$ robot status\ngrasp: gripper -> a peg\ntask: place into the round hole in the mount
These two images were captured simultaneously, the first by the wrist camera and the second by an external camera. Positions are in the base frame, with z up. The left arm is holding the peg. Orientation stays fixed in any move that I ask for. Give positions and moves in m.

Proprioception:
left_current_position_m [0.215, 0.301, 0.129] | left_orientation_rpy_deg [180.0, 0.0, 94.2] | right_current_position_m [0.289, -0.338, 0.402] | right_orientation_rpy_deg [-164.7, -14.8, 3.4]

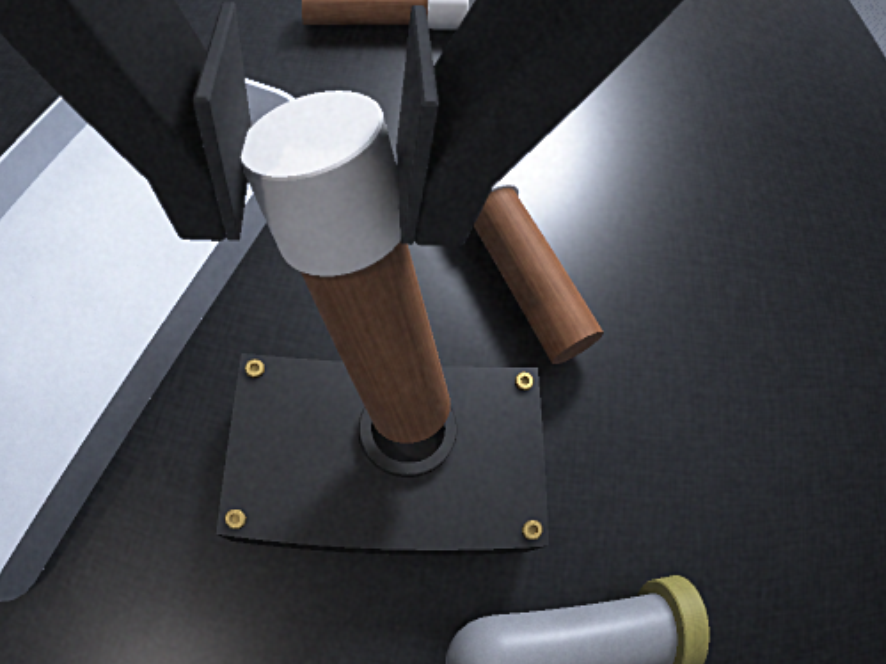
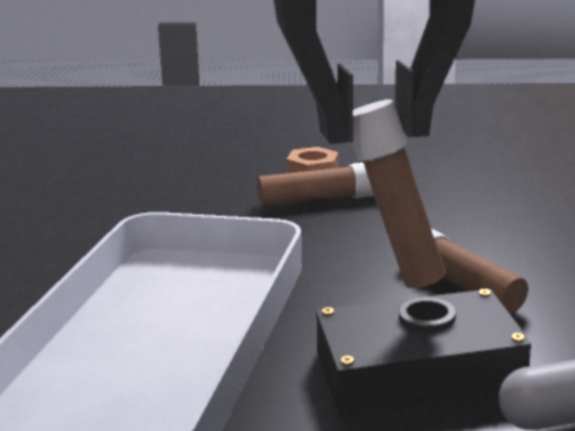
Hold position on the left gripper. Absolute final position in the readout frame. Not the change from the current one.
[0.215, 0.301, 0.129]
